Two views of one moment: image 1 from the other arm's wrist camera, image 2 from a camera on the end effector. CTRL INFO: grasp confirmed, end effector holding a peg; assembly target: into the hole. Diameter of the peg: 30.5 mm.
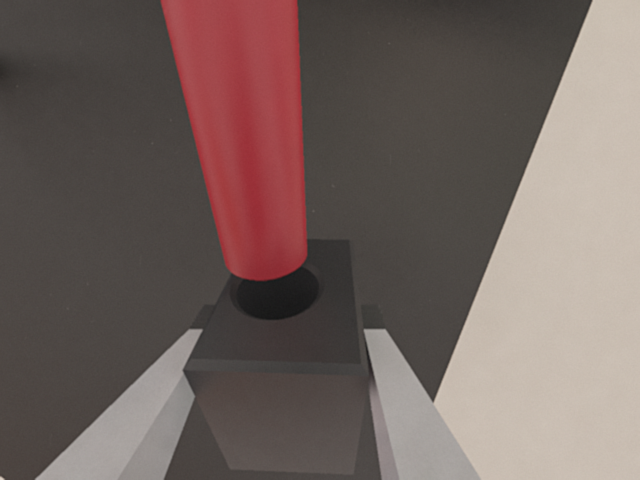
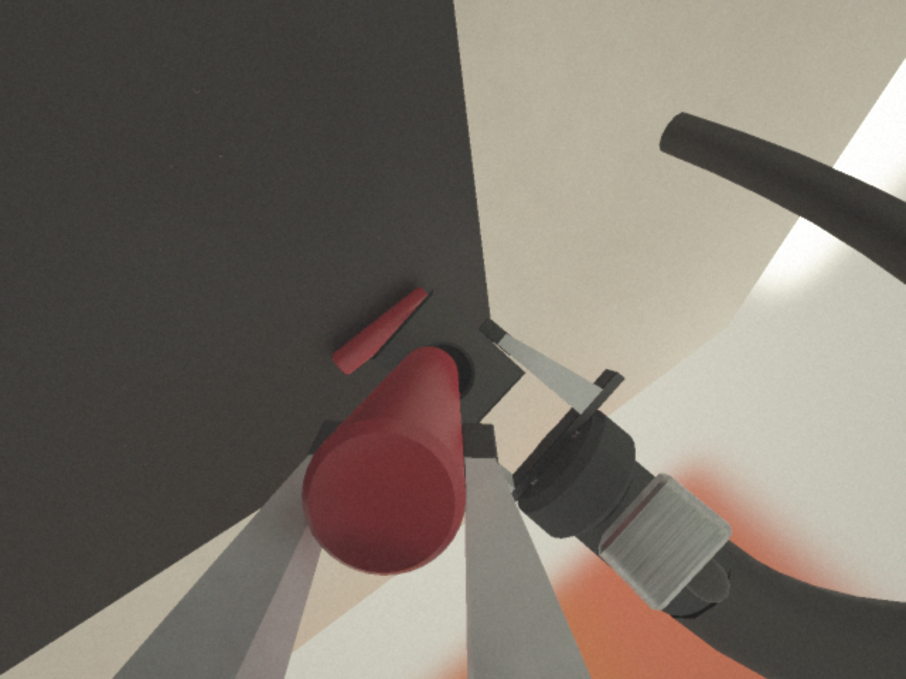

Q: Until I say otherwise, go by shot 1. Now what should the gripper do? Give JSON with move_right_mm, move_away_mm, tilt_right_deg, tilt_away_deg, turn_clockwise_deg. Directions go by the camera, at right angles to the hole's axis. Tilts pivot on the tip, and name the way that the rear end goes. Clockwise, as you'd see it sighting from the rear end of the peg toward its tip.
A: {"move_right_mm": 2.6, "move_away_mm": -6.6, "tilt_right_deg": 0, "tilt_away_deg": 0, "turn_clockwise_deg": 0}
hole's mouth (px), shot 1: (278, 284)
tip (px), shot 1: (267, 257)
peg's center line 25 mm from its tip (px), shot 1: (259, 197)
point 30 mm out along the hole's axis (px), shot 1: (269, 213)
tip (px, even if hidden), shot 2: (428, 374)
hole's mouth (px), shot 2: (442, 373)
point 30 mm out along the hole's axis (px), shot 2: (441, 384)
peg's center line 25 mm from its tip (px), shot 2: (425, 384)
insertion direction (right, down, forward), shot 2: [0.00, -0.09, 1.00]
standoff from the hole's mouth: 8 mm
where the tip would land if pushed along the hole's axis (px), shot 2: (429, 372)
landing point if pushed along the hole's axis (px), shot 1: (269, 274)
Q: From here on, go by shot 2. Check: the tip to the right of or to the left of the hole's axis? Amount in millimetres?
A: 7 mm left
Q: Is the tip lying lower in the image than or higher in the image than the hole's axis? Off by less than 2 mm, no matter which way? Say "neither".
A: neither
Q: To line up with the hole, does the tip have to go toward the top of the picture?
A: no
